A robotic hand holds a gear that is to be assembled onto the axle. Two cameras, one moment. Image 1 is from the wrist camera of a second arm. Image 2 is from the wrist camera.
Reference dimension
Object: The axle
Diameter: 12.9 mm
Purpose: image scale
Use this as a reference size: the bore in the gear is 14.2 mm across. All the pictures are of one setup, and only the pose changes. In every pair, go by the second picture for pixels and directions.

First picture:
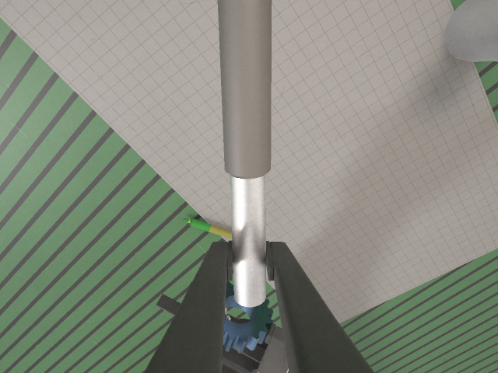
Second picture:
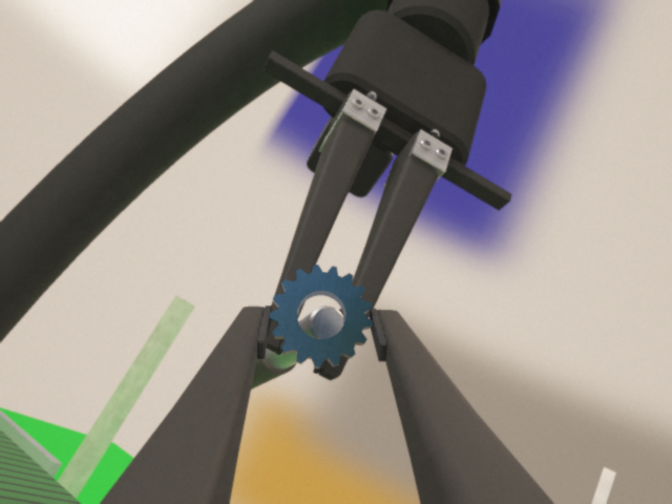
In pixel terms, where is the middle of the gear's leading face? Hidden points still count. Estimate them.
(320, 318)
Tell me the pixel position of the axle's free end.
(328, 324)

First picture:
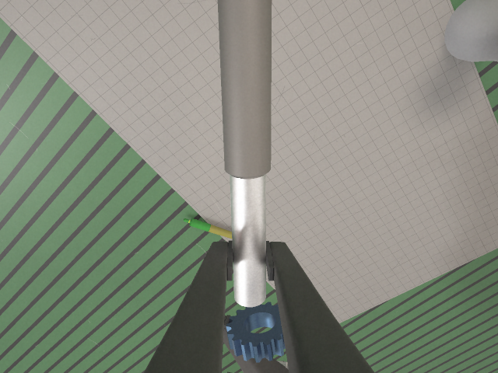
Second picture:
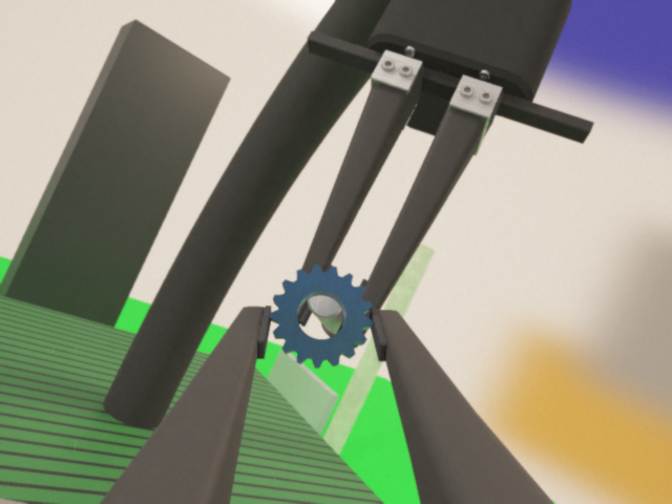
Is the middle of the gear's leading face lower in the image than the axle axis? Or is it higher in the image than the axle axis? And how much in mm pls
9 mm lower
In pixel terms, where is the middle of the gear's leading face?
(320, 318)
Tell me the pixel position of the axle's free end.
(325, 299)

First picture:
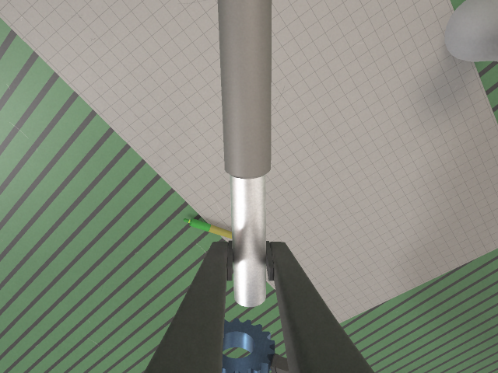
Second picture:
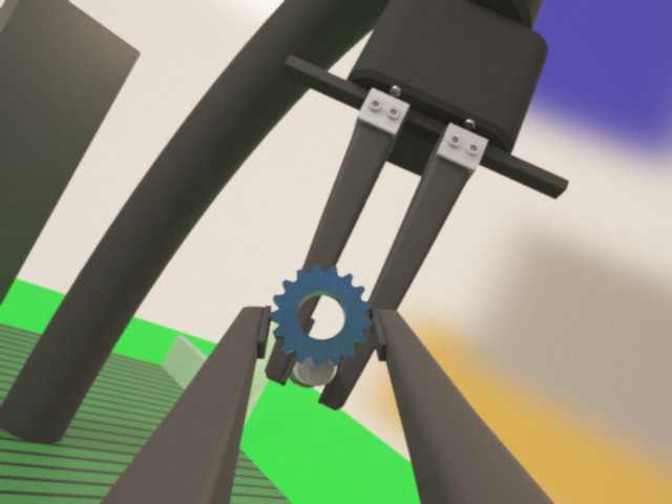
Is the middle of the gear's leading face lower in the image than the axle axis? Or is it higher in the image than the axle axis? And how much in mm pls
14 mm higher
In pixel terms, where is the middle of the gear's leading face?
(320, 318)
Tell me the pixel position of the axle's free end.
(317, 365)

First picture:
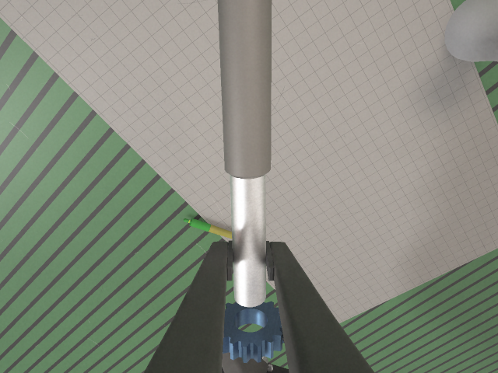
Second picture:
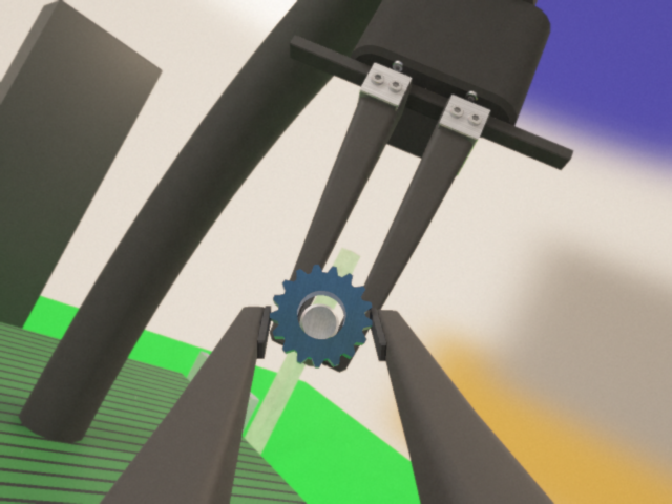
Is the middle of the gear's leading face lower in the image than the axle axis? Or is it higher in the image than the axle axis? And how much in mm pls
0 mm
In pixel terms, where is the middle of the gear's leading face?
(320, 318)
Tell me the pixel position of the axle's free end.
(319, 322)
